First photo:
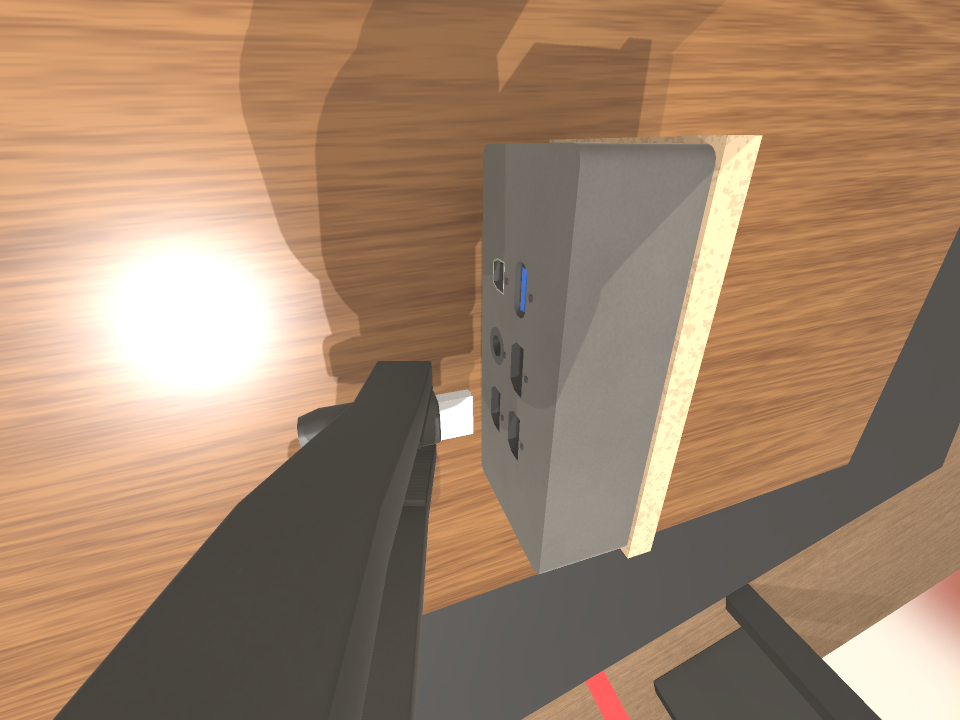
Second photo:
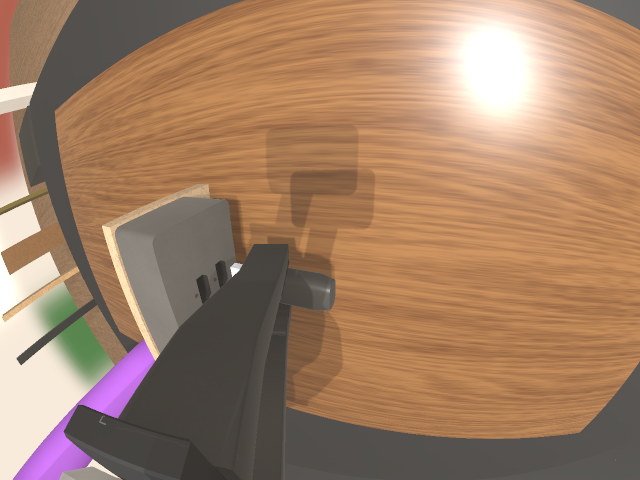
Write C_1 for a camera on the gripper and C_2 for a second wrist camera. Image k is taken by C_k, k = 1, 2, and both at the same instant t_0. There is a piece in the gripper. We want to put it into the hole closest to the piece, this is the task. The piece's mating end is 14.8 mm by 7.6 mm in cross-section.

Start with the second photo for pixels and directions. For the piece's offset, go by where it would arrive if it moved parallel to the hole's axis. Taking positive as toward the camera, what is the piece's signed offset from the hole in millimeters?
-1 mm
